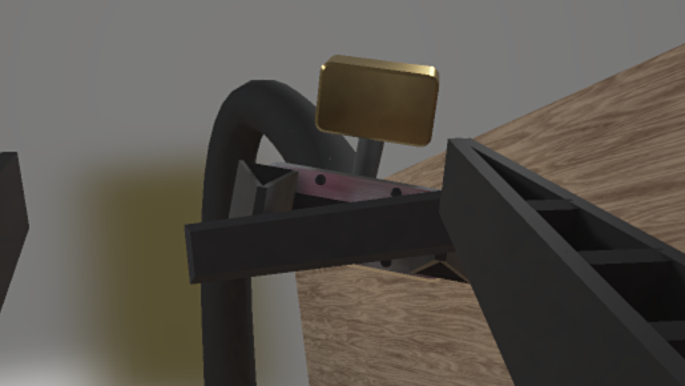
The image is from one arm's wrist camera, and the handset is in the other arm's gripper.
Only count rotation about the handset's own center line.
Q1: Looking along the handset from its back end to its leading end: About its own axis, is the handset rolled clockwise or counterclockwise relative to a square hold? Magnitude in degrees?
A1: 18° clockwise
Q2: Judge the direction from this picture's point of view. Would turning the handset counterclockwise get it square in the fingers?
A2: No
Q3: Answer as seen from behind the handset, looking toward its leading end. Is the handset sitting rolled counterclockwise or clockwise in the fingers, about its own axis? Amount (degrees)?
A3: 18° clockwise
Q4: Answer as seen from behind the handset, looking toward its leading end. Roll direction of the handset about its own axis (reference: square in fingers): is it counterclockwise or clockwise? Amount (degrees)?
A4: 18° clockwise
